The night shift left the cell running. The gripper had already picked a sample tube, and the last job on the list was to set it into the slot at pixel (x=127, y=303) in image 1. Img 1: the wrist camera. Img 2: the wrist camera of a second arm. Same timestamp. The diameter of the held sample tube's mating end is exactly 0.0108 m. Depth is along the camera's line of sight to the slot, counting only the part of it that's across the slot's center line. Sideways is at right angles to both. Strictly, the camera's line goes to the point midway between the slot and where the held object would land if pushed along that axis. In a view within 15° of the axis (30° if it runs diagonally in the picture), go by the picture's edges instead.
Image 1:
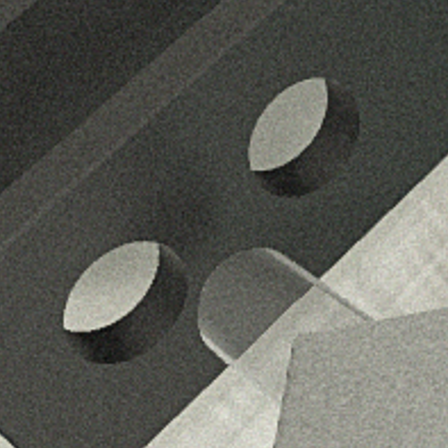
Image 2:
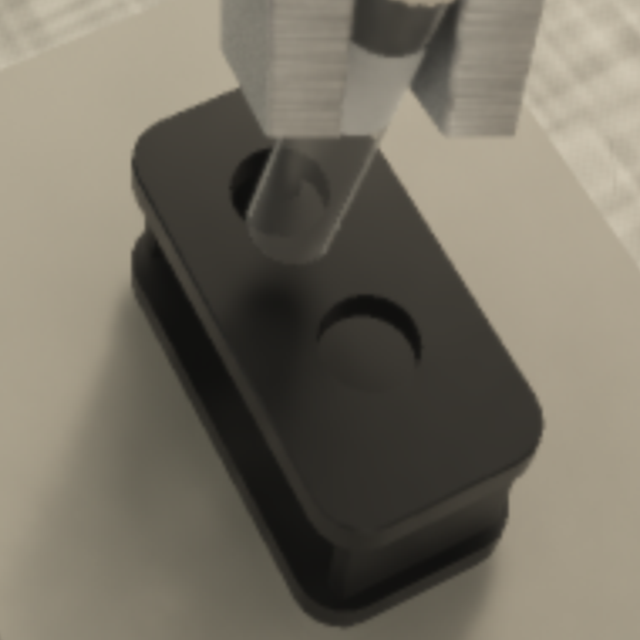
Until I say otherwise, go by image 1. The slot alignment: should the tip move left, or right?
Left
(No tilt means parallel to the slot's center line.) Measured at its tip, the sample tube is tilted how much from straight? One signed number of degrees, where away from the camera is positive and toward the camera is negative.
+8°
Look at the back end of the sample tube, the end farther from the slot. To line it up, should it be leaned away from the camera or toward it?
Away
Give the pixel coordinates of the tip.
(245, 299)
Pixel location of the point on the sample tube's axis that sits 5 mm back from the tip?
(270, 319)
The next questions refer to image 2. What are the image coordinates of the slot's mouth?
(279, 191)
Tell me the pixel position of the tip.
(288, 228)
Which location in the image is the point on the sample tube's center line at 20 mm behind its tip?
(325, 145)
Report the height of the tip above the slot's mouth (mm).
6.9
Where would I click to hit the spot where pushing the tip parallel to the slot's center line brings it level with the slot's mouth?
(285, 254)
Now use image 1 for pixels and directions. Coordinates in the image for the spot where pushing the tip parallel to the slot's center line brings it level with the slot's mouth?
(210, 265)
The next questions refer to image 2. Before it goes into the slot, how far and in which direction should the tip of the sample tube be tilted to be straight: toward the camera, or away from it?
2° away from the camera
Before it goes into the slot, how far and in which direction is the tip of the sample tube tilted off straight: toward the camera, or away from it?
2° toward the camera
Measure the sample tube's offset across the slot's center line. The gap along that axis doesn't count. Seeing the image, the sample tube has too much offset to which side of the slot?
The right
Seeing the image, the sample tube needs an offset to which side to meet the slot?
The left
